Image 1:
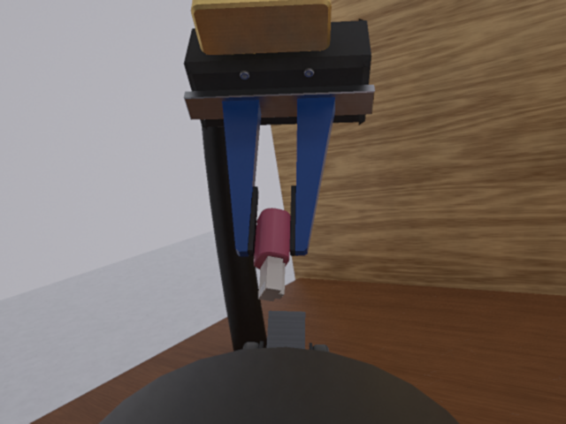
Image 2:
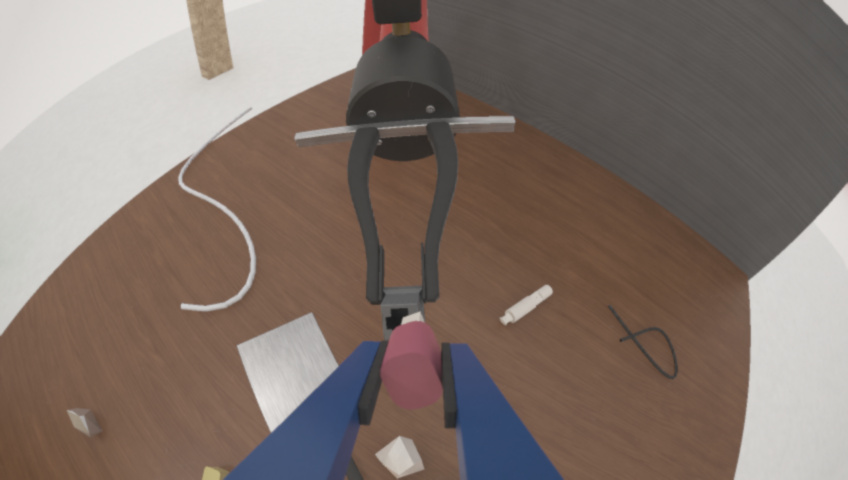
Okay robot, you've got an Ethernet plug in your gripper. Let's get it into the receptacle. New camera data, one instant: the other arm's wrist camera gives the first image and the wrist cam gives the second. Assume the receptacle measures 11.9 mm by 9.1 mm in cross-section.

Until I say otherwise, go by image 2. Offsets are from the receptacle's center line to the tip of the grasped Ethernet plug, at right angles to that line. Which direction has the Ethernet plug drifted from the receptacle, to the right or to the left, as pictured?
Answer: It has drifted to the right.
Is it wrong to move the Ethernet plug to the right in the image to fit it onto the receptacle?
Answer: Yes
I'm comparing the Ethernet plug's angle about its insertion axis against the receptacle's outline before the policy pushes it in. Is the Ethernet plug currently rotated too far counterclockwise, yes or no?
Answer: Yes.
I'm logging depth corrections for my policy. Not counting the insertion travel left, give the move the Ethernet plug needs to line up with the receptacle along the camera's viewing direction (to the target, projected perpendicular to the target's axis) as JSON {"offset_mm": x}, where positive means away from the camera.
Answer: {"offset_mm": 2.7}
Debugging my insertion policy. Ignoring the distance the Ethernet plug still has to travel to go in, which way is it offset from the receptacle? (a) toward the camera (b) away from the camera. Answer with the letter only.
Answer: a
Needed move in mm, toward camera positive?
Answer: -2.7 mm
